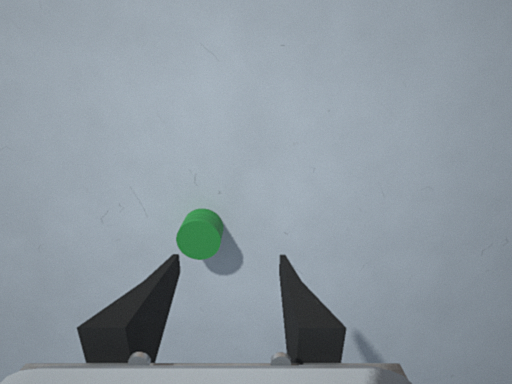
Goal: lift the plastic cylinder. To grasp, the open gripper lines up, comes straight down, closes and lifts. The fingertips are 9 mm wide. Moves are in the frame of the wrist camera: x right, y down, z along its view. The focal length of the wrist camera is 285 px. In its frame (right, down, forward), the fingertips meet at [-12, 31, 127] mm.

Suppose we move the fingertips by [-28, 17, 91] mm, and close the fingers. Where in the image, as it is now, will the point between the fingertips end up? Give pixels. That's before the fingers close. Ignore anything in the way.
[204, 254]

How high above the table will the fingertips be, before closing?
23 mm

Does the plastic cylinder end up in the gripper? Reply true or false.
false

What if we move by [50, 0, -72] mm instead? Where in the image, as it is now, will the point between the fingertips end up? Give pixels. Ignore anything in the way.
[459, 356]

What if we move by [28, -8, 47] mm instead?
[282, 231]

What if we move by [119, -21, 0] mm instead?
[498, 214]

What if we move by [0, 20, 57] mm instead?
[237, 272]
